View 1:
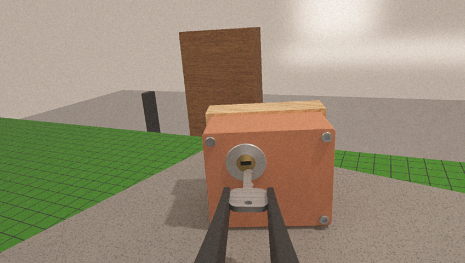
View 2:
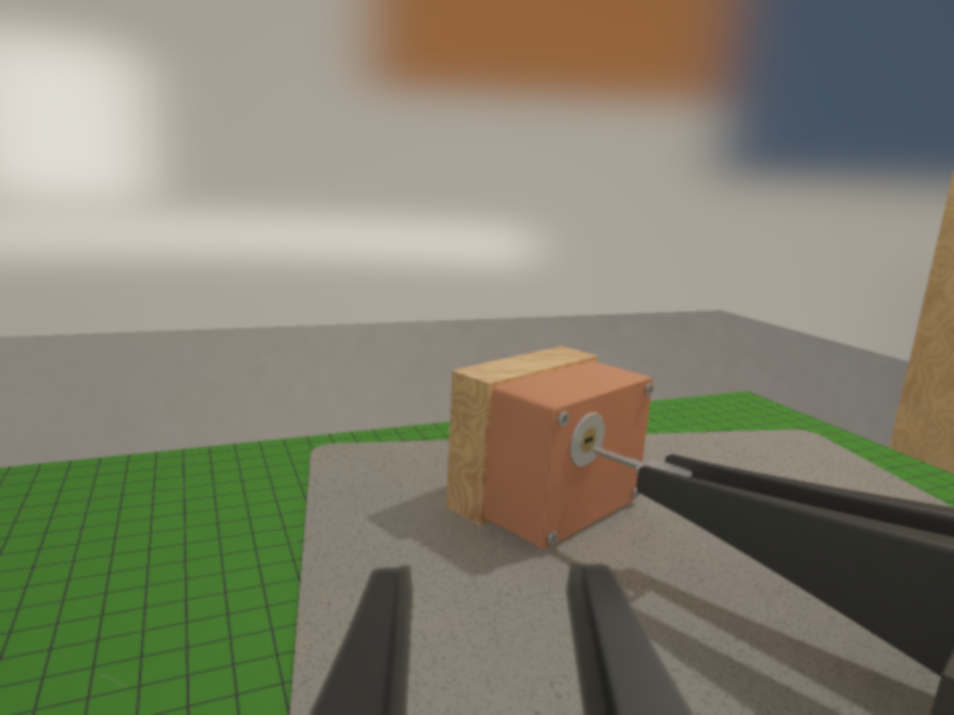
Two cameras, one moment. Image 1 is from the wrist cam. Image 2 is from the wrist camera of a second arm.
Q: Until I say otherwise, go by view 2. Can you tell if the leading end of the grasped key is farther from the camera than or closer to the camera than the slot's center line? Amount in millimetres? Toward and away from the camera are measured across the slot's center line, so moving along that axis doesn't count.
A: Farther, 3.4 mm
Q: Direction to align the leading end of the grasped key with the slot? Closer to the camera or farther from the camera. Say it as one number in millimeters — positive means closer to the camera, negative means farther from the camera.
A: 3.4
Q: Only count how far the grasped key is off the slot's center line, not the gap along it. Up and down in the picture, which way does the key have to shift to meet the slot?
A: Up
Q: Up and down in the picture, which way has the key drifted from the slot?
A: Down
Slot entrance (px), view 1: (245, 163)
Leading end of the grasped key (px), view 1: (249, 170)
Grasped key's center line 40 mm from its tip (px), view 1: (248, 203)
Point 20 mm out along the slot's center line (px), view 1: (245, 177)
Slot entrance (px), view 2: (588, 440)
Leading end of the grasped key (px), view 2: (593, 449)
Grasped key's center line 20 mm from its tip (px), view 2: (630, 462)
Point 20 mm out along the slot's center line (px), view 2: (625, 453)
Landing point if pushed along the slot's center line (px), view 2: (590, 447)
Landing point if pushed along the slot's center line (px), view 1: (249, 169)
